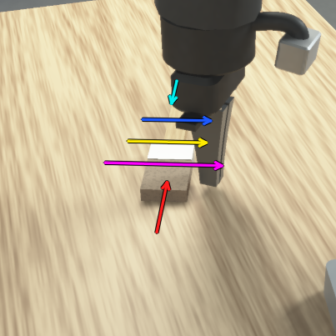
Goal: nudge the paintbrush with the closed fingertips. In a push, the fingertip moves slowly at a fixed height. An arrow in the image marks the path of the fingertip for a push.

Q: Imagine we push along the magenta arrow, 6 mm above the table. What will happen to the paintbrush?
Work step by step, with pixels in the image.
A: The push goes from [105, 162] to [221, 165].
In the image, it goes mostly right.
The center of mass is at [173, 149].
The push's line passes below the center of mass.
Pushing right, below the center of mass, turns it counterclockwise.
Answer: It slides, and turns counterclockwise by about 45° (seen from above).
